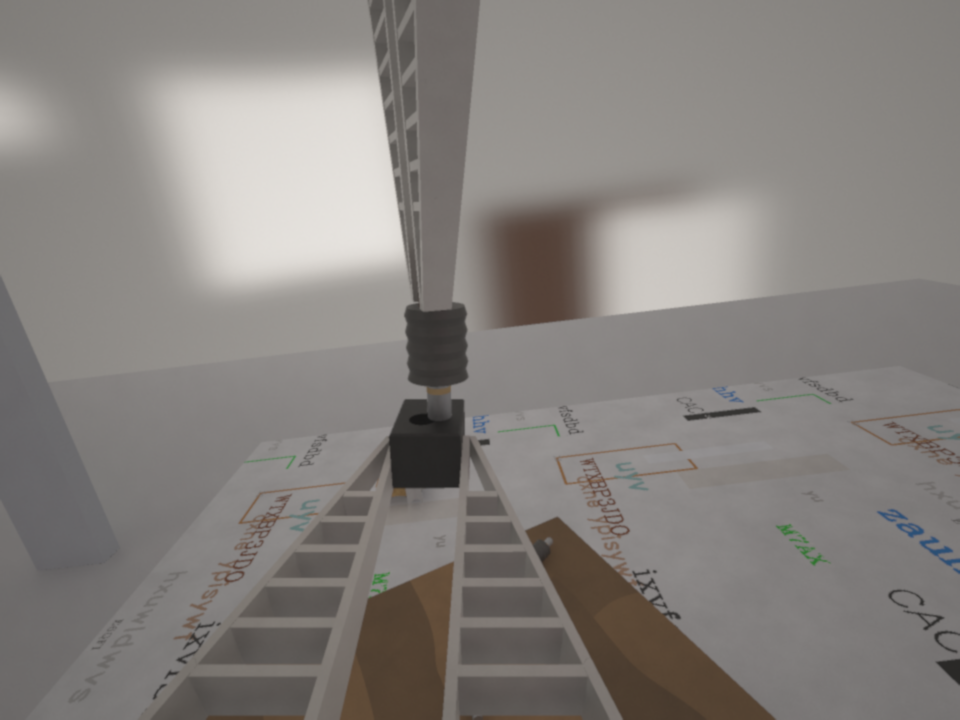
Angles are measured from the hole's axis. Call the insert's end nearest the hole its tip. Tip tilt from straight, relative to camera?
2° toward the camera.
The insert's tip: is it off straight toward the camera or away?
Toward, by 2°.
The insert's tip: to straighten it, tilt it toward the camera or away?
Away, by 2°.
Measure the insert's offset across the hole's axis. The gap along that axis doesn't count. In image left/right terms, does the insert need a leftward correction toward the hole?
Yes
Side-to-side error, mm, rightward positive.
5 mm
